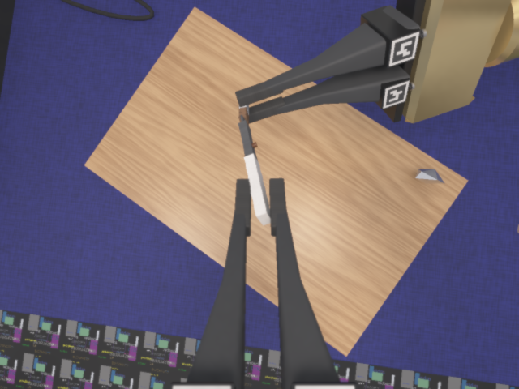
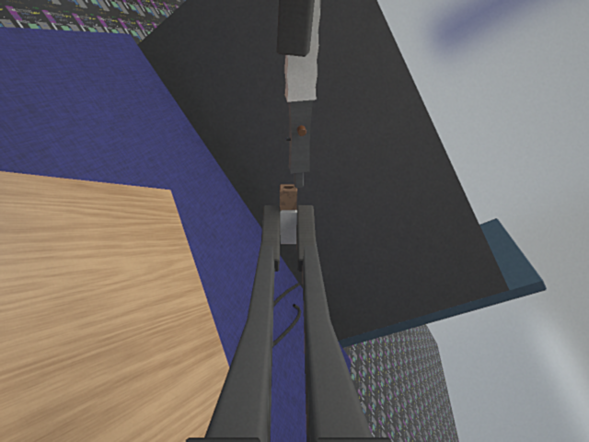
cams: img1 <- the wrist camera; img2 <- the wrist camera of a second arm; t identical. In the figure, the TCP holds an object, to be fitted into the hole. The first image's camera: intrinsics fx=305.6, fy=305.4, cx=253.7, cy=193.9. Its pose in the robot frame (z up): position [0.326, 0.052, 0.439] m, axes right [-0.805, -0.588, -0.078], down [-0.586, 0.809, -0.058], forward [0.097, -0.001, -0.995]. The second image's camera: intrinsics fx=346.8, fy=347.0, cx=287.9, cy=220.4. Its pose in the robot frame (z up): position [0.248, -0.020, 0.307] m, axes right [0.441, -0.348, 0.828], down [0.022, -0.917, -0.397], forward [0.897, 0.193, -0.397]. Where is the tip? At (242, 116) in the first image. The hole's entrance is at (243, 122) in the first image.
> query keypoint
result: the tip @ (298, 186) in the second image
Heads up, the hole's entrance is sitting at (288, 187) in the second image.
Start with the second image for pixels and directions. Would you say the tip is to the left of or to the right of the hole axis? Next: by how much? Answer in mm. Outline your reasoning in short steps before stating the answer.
Tip at (298, 186), hole at (288, 187)
Gap along the axis ≈ 0.3 mm
Pushed straight in, it lands at (298, 187)
Its miss has a component of 10.4 px to the right
Scale that way ≈ 2.46 px/mm
Offset = 10.4 / 2.46 = 4.2 mm
=> right, 4.2 mm
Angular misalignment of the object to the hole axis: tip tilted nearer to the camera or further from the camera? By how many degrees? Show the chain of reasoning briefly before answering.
If it were straight, the object would be seen about 60° from end-on
It's seen about 52° from end-on
Its back end leans 60 - 52 = 8° nearer to the camera, so its tip points further from the camera
=> further, 8°
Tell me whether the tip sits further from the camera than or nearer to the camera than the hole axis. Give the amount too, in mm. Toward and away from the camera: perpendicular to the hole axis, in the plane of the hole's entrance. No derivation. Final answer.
0.0 mm
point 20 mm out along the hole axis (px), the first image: (243, 145)
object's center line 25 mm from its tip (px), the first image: (248, 145)
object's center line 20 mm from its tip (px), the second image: (299, 143)
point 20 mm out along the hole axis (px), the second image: (288, 140)
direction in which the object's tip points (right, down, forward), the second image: [0.01, 0.72, 0.69]
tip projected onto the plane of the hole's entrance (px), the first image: (242, 116)
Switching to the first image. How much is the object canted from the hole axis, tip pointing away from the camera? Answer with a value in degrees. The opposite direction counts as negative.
+2
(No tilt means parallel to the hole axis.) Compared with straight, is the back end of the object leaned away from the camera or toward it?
Toward the camera
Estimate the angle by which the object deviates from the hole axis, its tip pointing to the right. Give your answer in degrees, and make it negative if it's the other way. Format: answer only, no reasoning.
-8
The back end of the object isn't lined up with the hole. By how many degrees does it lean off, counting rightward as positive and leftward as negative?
+8°
